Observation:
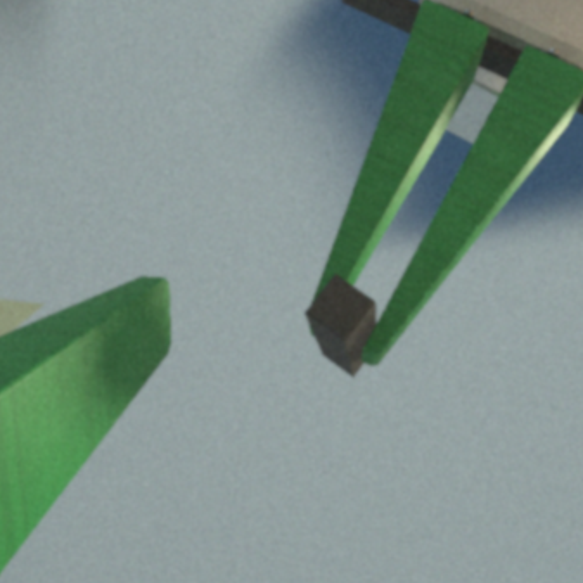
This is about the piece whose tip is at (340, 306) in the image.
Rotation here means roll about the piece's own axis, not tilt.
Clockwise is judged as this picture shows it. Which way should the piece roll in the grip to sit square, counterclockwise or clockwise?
Counterclockwise
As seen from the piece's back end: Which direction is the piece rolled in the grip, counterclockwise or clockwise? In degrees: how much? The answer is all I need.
Counterclockwise, 8 degrees
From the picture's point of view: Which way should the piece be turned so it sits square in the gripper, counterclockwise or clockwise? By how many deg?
Counterclockwise, 8 degrees
